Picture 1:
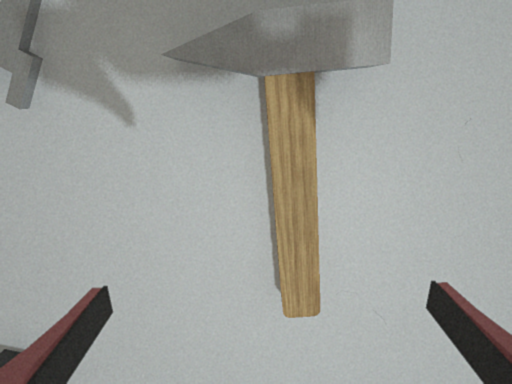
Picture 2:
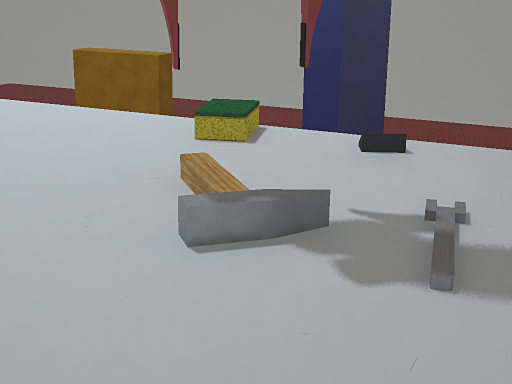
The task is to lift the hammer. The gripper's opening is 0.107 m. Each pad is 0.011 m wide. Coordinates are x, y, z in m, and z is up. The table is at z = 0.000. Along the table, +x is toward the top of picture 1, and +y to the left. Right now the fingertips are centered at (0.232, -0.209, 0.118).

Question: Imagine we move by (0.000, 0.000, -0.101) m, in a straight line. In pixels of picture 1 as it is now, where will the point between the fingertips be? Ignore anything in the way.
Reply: (263, 195)

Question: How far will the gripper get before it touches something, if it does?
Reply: All the way

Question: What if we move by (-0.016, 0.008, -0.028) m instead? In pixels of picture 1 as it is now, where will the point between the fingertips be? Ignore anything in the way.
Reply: (248, 284)

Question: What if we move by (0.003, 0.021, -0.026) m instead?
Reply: (216, 249)
